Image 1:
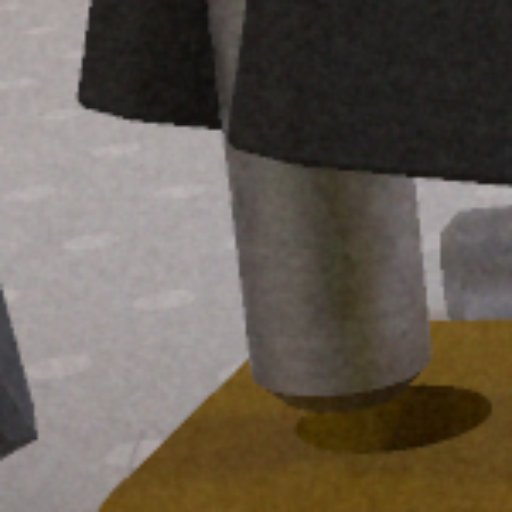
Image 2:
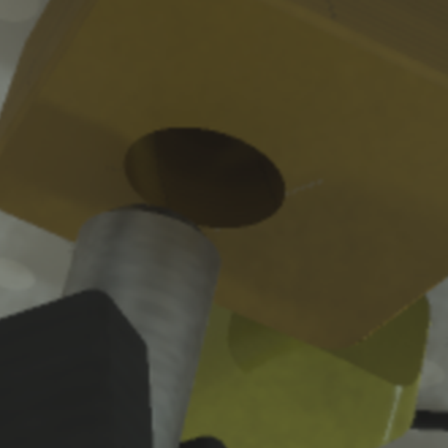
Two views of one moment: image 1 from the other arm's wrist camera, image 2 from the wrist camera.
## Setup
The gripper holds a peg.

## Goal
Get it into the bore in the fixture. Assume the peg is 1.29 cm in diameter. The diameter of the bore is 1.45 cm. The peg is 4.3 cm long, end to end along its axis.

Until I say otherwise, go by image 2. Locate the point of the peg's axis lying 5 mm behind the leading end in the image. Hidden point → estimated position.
x=141, y=280
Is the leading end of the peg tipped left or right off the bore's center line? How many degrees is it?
left, 1.3°
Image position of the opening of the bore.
x=203, y=179
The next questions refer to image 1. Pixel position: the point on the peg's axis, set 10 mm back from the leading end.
x=330, y=255
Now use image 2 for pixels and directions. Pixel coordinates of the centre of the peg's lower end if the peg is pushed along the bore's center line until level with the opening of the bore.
x=164, y=197
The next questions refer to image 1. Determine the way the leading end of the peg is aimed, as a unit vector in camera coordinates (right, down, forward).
[0.09, 0.96, 0.25]
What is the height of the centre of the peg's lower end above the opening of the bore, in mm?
3.9 mm
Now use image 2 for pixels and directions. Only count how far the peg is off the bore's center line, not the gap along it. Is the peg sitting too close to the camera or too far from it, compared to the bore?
Too far
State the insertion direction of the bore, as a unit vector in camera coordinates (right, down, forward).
[0.27, -0.86, 0.43]
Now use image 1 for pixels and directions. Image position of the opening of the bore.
x=393, y=417
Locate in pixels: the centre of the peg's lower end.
x=344, y=389
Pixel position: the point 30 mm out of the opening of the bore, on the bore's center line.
x=343, y=14
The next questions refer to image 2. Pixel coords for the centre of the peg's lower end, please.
x=154, y=232
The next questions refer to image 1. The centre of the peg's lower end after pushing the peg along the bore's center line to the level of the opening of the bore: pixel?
x=351, y=441
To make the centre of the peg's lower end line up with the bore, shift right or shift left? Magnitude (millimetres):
right, 3.2 mm
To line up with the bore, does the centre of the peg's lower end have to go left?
no
